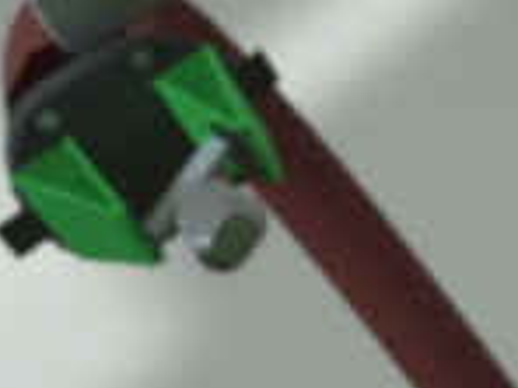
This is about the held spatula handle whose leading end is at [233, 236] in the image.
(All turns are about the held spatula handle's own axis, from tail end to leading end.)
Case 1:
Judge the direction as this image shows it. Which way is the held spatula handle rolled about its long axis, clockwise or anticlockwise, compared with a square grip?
anticlockwise

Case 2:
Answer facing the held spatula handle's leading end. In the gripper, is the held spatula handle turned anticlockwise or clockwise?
anticlockwise

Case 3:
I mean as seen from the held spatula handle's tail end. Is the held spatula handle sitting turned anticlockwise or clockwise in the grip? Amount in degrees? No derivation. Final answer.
clockwise, 18 degrees
